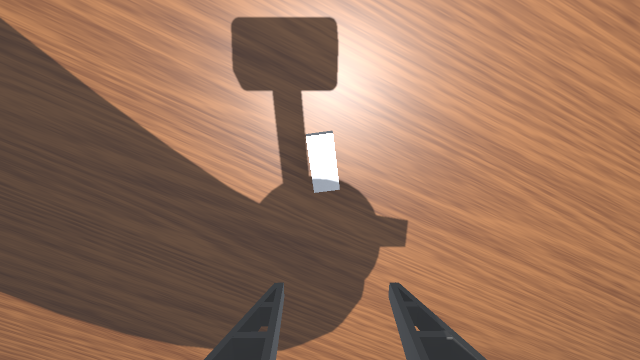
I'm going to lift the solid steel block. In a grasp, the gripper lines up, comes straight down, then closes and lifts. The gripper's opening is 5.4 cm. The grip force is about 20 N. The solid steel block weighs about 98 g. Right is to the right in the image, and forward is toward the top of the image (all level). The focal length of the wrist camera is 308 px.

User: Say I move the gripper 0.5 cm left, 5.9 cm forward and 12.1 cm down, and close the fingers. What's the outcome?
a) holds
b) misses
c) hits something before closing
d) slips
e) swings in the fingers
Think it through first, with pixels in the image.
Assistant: Open fingertips: [289, 133] and [355, 133]
Their height above the table: 0.4 cm
Way in: clear.
The fingers overlap it by 0.7 cm from their tips.
Width at the pads: 2.2 cm
Once gripped, the pads press on it head-on.
Weight: about 98 g
Center of mass: [323, 161], 2.3 cm horizontally from the middle of where it's gripped
The pads can hold that.
Answer: a
